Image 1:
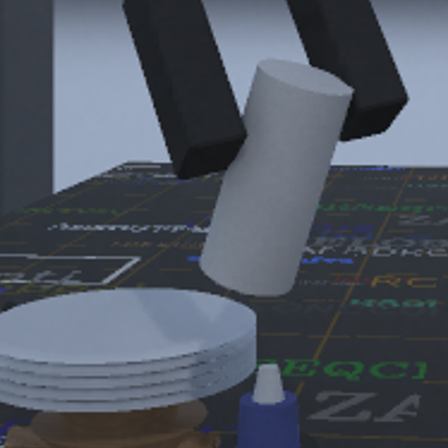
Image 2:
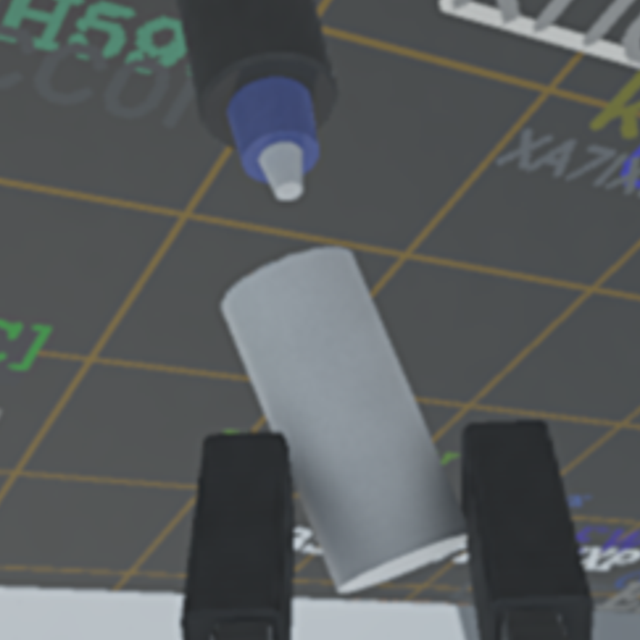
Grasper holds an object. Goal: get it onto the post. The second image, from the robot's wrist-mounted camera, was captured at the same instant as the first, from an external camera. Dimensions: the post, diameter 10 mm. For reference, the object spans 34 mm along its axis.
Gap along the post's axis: 14.3 mm
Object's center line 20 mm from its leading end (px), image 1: [281, 158]
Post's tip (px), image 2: [288, 191]
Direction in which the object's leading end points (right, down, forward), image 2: [-0.37, -0.91, 0.16]
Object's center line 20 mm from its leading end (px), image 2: [355, 445]
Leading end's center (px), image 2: [286, 280]
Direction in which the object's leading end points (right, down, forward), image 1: [-0.30, 0.94, 0.18]
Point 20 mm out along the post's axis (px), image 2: [321, 334]
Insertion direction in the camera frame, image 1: [-0.01, 1.00, 0.02]
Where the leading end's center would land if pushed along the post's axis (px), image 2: [263, 178]
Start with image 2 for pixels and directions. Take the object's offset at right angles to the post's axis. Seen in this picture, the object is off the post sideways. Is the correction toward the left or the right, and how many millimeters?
Toward the right, 2.4 mm
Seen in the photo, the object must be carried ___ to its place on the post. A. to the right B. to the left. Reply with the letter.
A
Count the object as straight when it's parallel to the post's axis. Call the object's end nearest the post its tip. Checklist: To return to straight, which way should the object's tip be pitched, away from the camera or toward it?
The tip should be pitched 17° away from the camera.
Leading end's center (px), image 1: [246, 274]
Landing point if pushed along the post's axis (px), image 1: [245, 363]
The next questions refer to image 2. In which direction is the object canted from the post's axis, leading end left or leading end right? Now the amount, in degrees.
10° left
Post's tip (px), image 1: [268, 366]
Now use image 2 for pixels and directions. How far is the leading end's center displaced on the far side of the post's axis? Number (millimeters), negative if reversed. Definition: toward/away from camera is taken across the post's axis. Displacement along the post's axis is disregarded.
-3.4
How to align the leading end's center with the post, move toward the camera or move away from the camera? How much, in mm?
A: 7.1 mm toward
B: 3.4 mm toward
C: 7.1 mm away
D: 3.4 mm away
D
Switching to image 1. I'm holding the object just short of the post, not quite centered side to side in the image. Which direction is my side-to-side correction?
Rightward.
